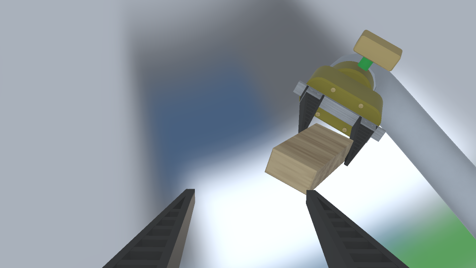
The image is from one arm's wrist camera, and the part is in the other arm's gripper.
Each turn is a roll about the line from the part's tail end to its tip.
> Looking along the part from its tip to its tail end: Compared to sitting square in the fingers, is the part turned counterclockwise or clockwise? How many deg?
11° counterclockwise

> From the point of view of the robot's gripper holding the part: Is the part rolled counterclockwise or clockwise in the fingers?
clockwise

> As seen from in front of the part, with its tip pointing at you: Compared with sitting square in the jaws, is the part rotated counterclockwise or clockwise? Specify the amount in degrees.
11° counterclockwise
